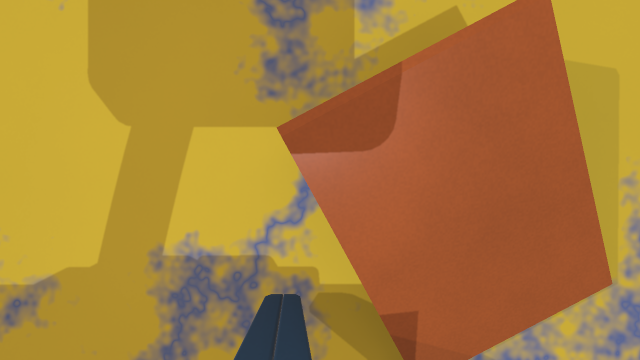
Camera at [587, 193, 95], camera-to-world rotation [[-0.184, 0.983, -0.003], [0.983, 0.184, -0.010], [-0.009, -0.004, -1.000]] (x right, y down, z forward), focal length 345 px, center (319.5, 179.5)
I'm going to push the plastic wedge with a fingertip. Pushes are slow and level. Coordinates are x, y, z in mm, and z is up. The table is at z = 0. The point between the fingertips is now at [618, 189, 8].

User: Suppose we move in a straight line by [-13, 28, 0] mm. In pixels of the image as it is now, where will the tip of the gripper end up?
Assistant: [401, 271]

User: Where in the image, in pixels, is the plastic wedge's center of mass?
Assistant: [441, 179]

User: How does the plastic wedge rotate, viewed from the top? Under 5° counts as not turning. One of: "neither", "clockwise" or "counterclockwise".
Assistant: counterclockwise

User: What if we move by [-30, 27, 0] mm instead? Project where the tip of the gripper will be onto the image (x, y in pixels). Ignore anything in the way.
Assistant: [411, 202]

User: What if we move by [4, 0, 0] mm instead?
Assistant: [281, 315]

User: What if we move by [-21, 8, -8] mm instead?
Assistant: [330, 220]
